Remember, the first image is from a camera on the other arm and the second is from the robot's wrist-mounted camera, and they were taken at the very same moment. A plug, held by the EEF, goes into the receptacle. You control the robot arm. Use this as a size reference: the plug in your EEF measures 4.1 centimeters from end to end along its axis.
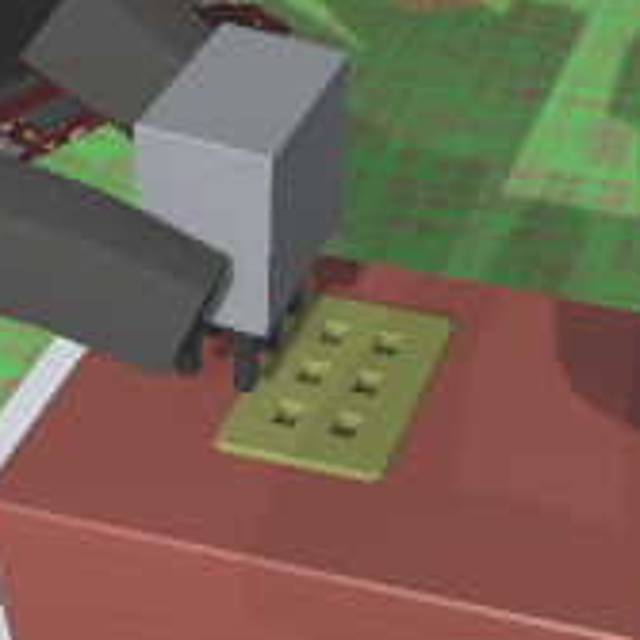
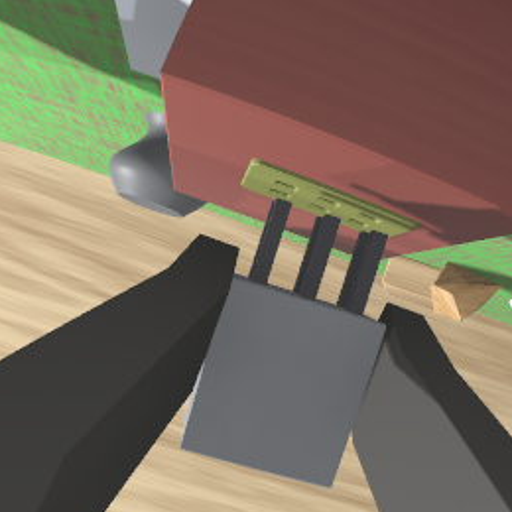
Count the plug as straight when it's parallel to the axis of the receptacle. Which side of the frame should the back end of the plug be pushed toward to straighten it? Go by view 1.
Left

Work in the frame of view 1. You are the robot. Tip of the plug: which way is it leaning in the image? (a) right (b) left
b

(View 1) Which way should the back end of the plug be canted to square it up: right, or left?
It should be canted left.

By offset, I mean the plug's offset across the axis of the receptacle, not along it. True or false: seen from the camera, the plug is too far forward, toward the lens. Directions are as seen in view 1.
False

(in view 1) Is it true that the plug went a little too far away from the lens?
Yes

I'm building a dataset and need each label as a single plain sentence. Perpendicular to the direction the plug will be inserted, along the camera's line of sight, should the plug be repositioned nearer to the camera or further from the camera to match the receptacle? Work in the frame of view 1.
It should be repositioned nearer to the camera.

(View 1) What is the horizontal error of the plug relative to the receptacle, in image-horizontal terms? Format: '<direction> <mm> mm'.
left 12.0 mm

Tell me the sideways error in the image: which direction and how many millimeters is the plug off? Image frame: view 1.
Left, 12.0 mm
